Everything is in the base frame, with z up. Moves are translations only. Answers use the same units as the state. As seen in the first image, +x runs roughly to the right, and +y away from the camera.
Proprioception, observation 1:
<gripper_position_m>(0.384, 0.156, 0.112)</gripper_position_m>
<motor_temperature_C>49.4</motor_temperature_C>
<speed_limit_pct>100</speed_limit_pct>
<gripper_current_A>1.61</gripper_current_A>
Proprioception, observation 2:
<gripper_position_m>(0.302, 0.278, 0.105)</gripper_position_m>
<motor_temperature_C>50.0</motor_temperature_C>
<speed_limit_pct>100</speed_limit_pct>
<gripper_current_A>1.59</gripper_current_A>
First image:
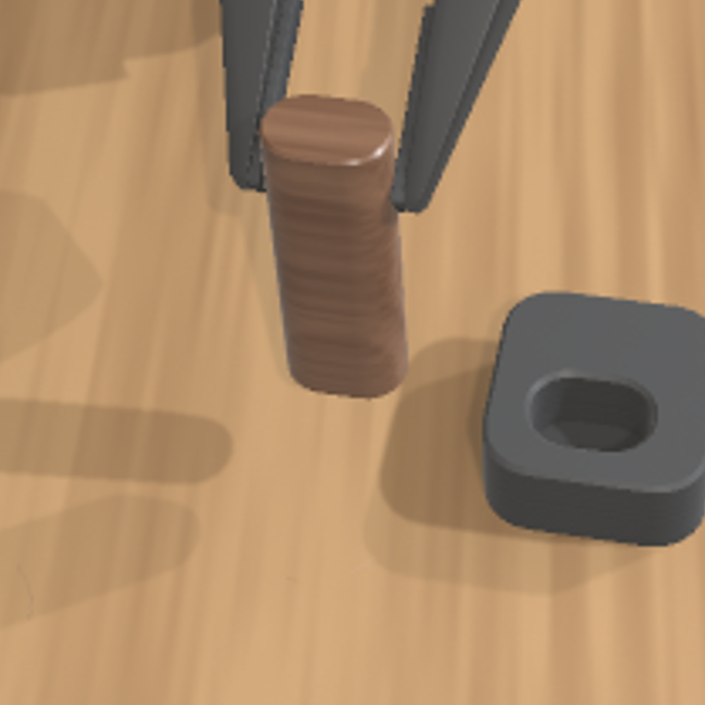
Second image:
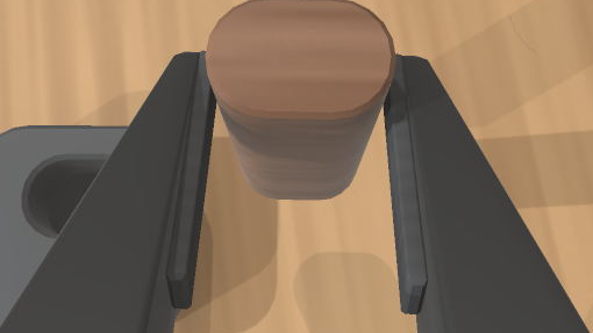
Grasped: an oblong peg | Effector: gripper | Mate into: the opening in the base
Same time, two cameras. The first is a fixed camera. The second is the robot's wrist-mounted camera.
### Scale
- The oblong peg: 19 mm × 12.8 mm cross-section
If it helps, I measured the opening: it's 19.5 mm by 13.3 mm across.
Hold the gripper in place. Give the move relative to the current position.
(0.000, 0.000, 0.000)
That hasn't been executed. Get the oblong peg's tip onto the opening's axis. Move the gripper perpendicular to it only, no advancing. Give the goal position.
(0.340, 0.280, 0.105)
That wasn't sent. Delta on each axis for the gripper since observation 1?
(-0.082, 0.122, -0.007)
